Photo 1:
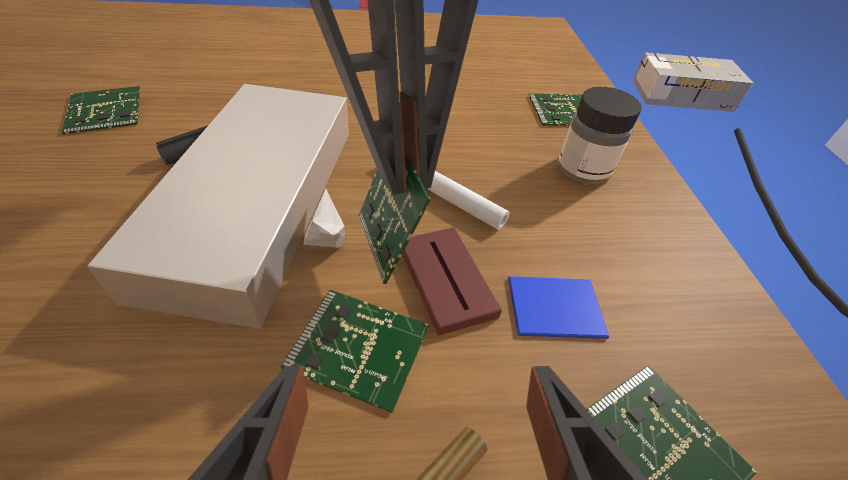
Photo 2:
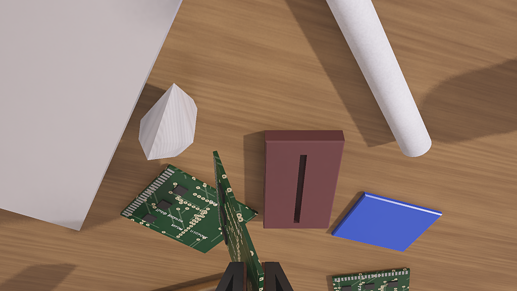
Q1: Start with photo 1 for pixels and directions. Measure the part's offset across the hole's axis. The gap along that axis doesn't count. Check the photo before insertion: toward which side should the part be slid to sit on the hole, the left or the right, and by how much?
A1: The right, 40 mm
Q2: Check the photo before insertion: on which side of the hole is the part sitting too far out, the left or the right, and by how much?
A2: The left, 40 mm
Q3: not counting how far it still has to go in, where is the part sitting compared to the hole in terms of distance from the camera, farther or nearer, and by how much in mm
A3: farther, 2 mm
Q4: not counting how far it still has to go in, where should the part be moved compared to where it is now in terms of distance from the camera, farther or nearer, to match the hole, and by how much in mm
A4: nearer, 2 mm
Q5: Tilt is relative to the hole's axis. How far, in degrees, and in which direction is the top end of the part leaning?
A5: 18° to the right
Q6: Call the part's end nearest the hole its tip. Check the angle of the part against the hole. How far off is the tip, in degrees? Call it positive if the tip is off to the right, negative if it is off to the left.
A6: -18°
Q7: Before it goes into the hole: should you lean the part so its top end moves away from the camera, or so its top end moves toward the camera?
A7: toward
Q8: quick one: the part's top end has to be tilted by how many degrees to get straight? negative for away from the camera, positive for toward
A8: +5°
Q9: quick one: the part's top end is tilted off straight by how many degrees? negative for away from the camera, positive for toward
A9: -5°
